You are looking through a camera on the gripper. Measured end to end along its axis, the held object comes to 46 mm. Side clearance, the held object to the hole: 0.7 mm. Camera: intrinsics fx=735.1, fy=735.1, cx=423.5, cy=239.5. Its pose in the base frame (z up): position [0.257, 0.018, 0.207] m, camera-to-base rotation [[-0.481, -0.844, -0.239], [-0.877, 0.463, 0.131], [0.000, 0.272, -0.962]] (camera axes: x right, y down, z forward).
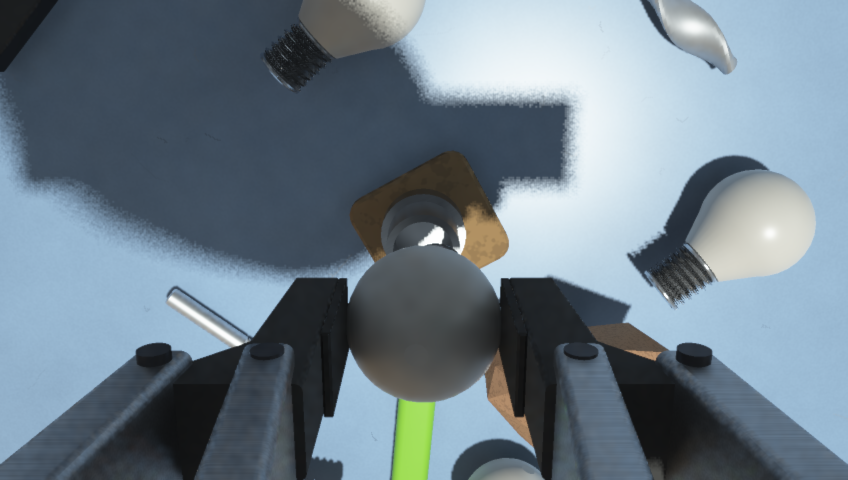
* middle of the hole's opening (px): (423, 251)
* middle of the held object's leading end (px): (436, 271)
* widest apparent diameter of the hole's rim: 60 px
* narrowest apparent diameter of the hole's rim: 57 px
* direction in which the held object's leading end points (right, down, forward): [0.09, -0.27, 0.96]
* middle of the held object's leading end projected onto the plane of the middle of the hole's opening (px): (435, 245)
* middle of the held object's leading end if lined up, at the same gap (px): (423, 277)

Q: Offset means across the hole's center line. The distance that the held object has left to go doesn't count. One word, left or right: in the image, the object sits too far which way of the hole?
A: right

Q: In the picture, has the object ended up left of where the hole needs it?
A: No

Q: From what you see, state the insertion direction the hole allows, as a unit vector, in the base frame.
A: [0.00, 0.00, -1.00]

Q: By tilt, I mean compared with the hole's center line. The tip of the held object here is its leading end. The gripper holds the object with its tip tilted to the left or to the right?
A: The tip is tilted to the right.

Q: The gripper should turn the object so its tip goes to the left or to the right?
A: So the tip goes to the left.

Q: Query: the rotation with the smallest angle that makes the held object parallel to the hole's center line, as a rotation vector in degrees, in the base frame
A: [5, -3, 0]

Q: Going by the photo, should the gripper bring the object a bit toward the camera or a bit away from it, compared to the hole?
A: A bit away from the camera, 1.4 mm.

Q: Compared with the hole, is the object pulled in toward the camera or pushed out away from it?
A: Pulled in

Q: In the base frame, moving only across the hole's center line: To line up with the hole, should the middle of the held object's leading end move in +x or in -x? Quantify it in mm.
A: +x, 0.1 mm
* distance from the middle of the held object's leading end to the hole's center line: 3.4 mm
